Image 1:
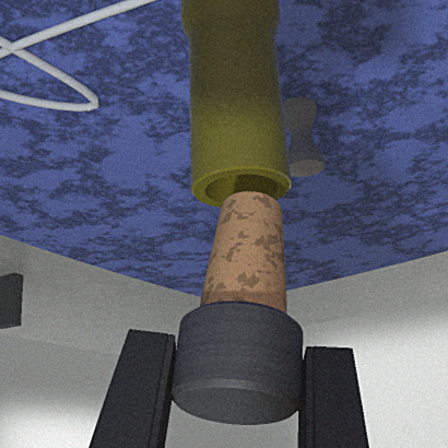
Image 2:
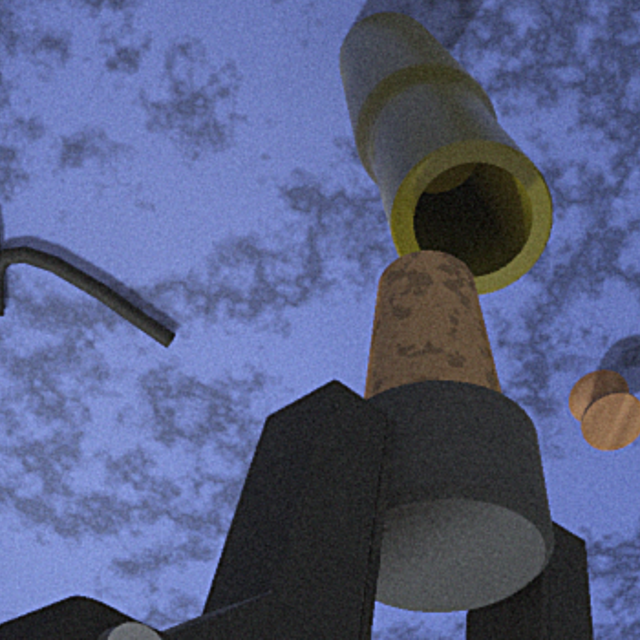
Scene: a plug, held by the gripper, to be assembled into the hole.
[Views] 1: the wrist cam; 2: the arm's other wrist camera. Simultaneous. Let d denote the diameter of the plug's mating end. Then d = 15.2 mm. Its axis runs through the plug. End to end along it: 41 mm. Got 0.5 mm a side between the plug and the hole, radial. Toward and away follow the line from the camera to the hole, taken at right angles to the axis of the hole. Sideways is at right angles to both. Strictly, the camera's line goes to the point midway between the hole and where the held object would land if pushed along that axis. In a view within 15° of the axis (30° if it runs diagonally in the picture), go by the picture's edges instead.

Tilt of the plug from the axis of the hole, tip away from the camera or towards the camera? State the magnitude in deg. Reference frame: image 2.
14° towards
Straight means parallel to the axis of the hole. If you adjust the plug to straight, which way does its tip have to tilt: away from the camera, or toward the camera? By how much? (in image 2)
Away from the camera, 14 degrees
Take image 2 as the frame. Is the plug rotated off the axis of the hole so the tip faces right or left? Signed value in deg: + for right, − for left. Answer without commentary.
11
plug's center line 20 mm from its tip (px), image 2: [433, 405]
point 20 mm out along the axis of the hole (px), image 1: [247, 278]
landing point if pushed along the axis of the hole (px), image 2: [418, 264]
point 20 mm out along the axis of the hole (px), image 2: [503, 276]
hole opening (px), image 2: [473, 220]
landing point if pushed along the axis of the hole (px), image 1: [248, 171]
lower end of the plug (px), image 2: [426, 289]
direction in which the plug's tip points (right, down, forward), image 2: [-0.08, -0.52, 0.85]
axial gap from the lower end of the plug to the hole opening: 8.8 mm
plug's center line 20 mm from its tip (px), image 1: [244, 299]
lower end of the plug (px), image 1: [251, 211]
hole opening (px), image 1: [241, 190]
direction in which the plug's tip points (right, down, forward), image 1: [0.06, -0.72, 0.69]
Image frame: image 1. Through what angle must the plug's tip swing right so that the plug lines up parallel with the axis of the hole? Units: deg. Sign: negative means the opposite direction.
-7
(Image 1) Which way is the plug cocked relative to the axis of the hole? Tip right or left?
right
